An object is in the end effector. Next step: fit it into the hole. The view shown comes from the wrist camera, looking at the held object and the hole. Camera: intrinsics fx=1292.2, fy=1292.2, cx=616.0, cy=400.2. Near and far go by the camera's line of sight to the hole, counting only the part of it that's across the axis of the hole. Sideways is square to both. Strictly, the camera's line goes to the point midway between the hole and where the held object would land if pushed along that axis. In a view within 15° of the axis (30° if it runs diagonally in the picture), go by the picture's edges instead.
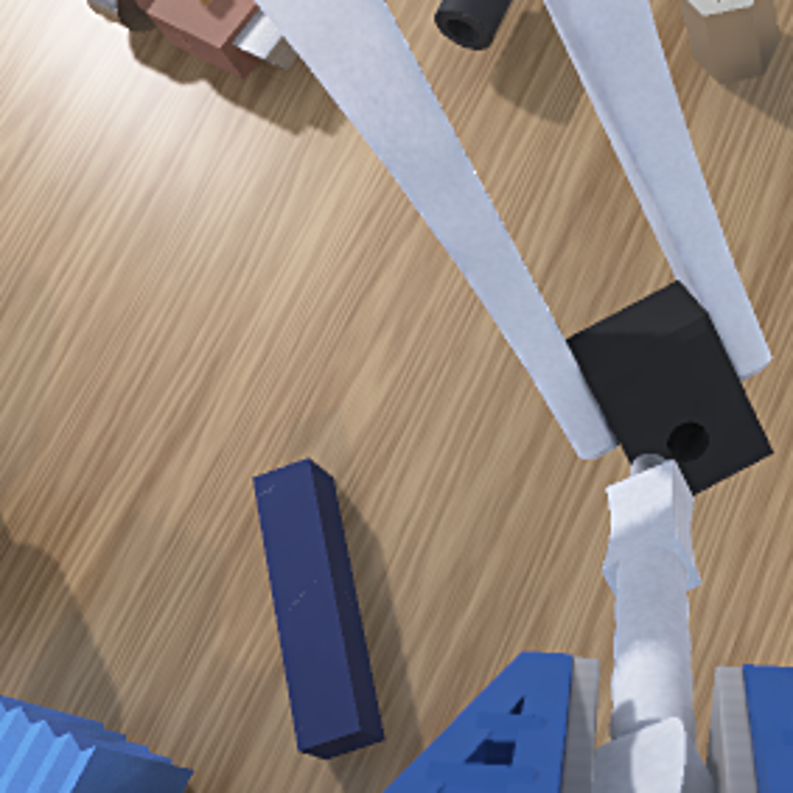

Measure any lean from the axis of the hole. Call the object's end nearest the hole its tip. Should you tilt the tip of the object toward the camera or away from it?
toward
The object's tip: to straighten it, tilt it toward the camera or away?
Toward, by 6.2°.
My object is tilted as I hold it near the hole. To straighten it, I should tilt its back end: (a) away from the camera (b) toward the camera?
a
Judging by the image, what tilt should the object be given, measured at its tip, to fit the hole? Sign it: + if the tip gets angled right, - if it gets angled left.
-10.9°
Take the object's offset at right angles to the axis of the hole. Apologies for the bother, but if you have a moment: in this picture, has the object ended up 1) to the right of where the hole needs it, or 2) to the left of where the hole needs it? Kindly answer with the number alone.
2
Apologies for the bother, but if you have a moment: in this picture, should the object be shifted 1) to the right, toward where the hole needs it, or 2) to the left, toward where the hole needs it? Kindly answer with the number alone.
1
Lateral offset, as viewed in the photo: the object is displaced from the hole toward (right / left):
Left
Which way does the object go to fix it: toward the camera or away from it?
Away from the camera, 3.8 mm.
